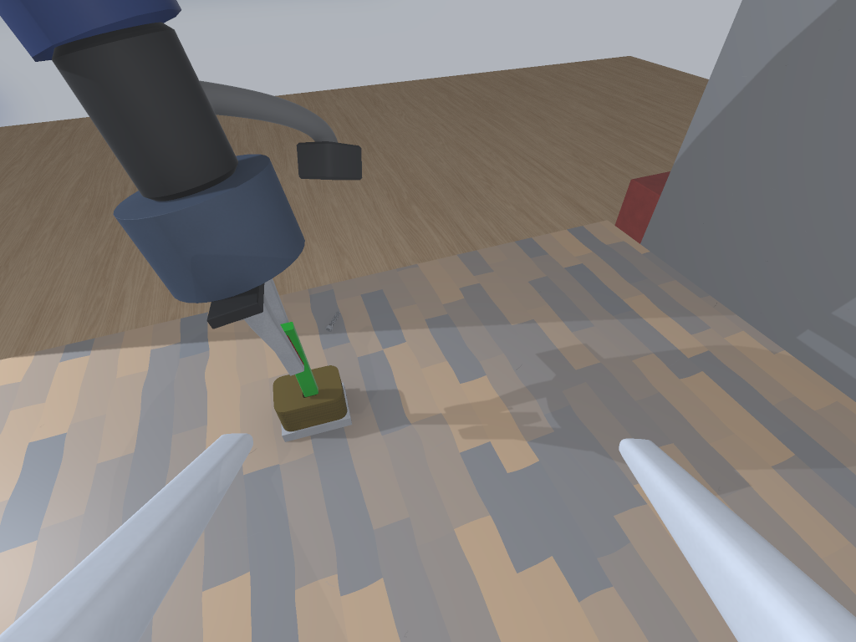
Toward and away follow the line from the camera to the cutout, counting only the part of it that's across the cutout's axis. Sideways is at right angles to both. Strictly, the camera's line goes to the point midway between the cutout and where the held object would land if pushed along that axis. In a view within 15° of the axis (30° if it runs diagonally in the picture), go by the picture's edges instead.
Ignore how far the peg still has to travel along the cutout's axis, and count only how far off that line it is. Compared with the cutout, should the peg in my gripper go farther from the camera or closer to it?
It should go farther from the camera.

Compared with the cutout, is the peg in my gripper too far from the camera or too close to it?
It's too close to the camera.

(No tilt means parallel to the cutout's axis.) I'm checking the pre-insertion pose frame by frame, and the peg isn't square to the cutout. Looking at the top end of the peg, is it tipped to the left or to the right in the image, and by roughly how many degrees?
To the left, about 1.9°

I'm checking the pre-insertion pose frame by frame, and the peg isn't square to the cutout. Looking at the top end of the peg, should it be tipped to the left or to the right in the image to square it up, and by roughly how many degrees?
To the right, about 1.9°

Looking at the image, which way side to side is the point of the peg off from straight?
Right
